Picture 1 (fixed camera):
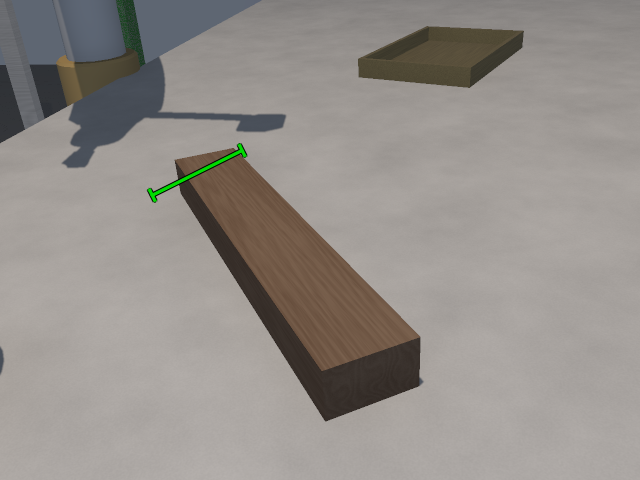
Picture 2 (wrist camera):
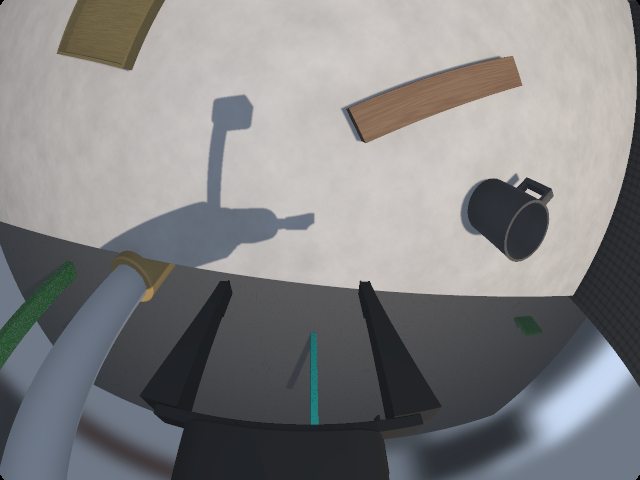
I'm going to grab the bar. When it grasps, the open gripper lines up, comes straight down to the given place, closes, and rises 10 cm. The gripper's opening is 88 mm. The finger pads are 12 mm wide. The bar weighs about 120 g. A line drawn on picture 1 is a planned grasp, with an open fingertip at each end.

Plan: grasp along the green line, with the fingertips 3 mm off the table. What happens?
The fingers miss it, and close on air.
